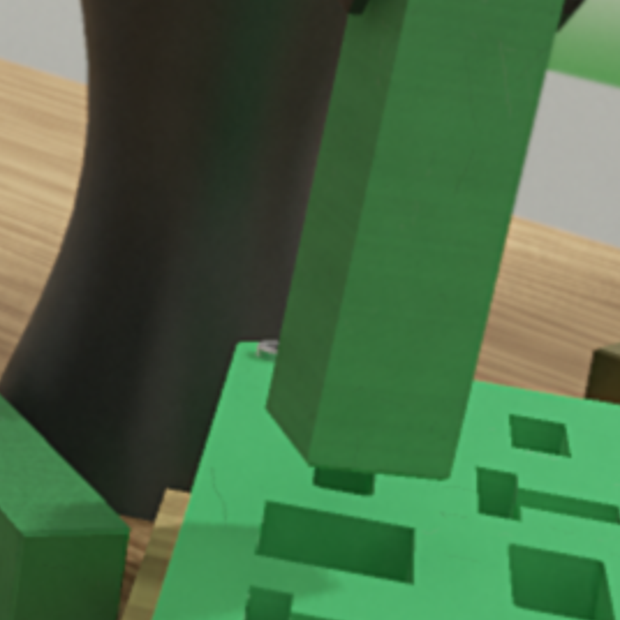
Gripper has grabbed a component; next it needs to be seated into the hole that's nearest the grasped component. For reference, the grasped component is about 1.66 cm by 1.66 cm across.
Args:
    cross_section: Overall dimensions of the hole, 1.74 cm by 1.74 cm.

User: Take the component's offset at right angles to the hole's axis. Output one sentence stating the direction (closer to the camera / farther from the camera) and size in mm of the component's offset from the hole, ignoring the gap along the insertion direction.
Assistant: The component is 2 mm farther from the camera.
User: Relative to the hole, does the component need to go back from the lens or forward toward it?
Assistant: Forward toward the lens, 2 mm.
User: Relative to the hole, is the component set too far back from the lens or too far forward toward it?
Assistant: Too far back from the lens, 2 mm.
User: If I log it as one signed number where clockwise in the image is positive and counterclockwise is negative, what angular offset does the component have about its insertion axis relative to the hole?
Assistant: -20°
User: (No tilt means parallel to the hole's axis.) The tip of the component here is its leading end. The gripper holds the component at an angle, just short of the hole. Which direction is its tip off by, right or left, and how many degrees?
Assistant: Left, 3 degrees
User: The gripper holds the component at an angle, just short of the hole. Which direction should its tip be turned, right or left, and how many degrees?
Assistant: Right, 3 degrees
